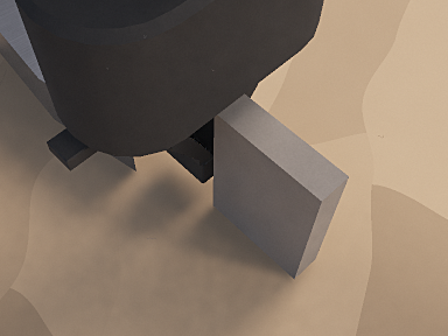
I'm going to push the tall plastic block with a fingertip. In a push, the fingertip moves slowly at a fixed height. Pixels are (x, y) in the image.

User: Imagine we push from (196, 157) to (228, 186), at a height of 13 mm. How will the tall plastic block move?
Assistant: It slides along with almost no turn.
